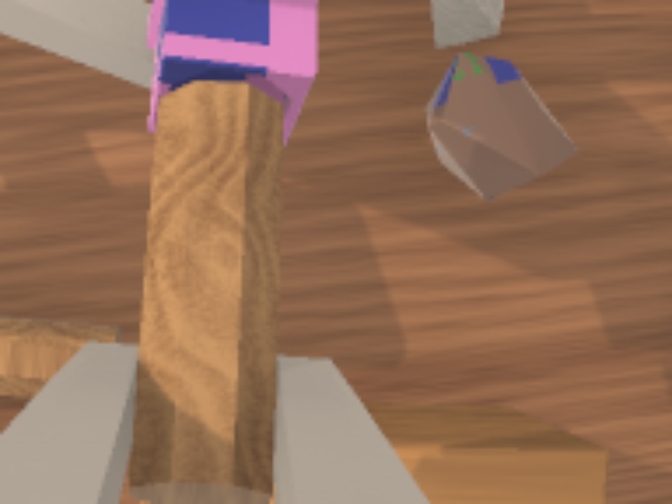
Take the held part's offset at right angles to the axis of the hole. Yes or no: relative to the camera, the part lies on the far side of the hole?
No

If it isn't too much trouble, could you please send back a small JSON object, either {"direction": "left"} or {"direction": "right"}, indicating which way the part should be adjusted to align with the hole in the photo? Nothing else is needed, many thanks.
{"direction": "right"}

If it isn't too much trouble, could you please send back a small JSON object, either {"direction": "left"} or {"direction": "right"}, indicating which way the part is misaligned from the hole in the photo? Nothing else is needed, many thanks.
{"direction": "left"}

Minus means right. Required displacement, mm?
-1.0 mm
